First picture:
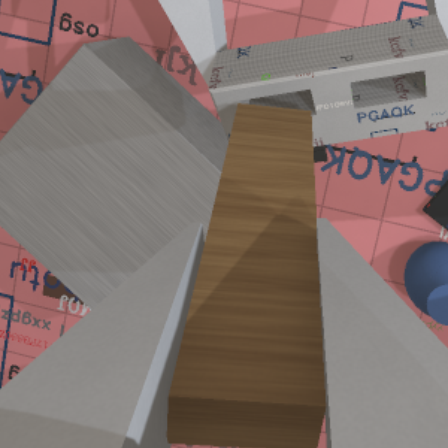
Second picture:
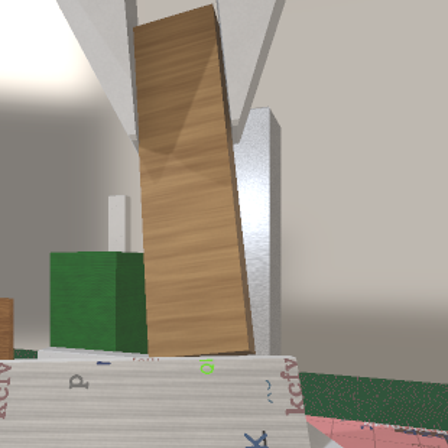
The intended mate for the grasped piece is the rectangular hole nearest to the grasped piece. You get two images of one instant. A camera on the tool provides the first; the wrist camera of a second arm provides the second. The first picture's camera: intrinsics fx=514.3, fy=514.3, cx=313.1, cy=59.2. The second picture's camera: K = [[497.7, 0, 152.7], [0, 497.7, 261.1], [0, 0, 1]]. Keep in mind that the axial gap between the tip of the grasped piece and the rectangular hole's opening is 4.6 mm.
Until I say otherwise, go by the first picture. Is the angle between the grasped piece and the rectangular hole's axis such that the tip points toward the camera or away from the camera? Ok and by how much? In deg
13 deg away
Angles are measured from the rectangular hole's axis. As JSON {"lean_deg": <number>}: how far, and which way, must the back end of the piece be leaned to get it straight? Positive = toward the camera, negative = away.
{"lean_deg": -13}
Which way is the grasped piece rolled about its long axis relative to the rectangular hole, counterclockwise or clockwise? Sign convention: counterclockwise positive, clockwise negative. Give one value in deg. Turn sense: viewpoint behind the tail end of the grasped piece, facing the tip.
-18
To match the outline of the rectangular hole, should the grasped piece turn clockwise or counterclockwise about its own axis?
counterclockwise
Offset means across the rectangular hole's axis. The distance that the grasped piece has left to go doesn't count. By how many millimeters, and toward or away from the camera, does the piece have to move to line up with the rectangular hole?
3 mm toward the camera.
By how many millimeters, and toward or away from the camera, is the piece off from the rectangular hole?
3 mm away from the camera.
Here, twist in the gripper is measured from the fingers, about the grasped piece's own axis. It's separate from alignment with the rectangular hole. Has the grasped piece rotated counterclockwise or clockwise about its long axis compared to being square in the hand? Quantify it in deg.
9 deg clockwise
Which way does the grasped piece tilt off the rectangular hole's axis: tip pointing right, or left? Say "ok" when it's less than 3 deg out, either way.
ok
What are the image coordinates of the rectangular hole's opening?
(277, 108)
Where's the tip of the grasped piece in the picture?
(273, 121)
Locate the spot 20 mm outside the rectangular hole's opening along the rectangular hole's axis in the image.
(276, 148)
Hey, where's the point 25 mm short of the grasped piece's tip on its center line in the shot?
(269, 161)
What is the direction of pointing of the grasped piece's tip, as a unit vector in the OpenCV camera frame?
[-0.03, -0.38, 0.93]
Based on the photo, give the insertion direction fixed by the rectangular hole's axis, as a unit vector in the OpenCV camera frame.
[-0.03, -0.58, 0.81]
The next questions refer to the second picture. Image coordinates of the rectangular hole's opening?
(196, 371)
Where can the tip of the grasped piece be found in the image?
(202, 356)
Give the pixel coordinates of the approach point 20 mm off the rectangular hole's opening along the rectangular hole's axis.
(192, 300)
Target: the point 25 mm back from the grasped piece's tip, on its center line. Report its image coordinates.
(195, 264)
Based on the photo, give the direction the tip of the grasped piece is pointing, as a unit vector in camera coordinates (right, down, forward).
[0.05, 0.96, -0.29]
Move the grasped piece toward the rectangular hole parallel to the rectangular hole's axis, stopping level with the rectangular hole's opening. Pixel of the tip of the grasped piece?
(203, 373)
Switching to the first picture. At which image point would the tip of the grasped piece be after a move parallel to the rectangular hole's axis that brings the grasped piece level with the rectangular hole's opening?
(273, 113)
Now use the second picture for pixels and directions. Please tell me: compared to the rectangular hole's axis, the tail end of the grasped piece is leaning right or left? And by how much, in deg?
1 deg left
